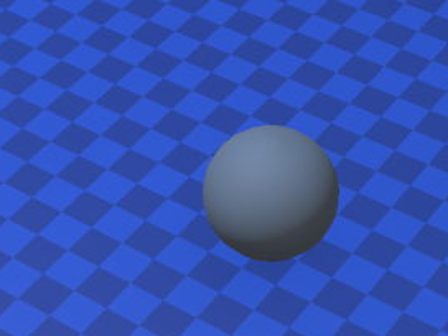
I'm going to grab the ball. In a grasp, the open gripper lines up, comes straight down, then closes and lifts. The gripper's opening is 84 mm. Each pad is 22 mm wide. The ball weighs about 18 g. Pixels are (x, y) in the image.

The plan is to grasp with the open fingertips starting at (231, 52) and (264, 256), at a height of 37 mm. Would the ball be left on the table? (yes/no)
yes
